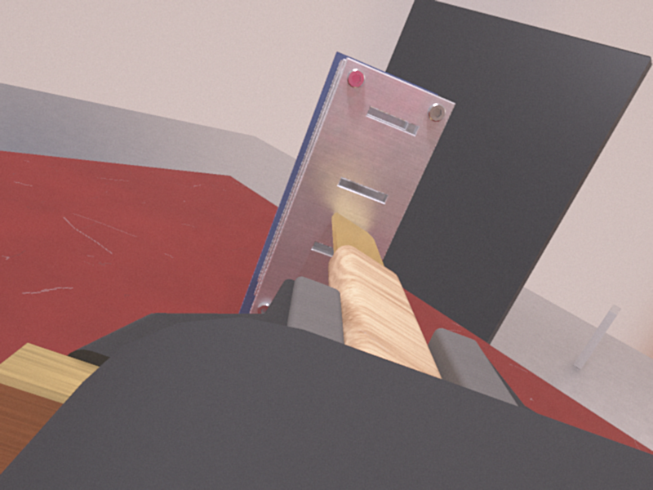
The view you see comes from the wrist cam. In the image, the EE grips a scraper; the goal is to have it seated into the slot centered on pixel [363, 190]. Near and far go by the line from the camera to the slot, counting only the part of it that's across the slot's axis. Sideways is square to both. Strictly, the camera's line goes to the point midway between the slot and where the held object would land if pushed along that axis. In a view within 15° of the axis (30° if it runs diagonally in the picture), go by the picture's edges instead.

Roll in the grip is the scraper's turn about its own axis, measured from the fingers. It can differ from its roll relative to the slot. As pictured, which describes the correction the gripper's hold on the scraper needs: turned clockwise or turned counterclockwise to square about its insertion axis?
It needs to be turned counterclockwise.
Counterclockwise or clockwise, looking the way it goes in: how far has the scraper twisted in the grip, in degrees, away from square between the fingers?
clockwise, 12 degrees
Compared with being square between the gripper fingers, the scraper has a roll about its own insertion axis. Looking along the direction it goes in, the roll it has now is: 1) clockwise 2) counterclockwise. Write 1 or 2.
1
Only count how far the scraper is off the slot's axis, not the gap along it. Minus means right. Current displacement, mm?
8.7 mm
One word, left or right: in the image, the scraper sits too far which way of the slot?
left
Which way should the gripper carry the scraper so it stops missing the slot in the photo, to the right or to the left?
It should carry it to the right.
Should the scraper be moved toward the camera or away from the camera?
toward the camera
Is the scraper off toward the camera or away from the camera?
away from the camera
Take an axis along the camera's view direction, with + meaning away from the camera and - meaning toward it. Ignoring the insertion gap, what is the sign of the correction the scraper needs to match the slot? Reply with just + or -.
-
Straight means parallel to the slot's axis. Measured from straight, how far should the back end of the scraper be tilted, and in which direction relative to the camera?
4°, away from the camera
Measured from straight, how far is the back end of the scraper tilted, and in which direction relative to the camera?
4°, toward the camera
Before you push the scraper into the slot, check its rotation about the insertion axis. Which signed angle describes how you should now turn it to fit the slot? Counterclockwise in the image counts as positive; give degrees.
+12°
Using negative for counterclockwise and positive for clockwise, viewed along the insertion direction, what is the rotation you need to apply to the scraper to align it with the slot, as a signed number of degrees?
-12°
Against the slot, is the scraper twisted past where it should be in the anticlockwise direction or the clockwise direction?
clockwise
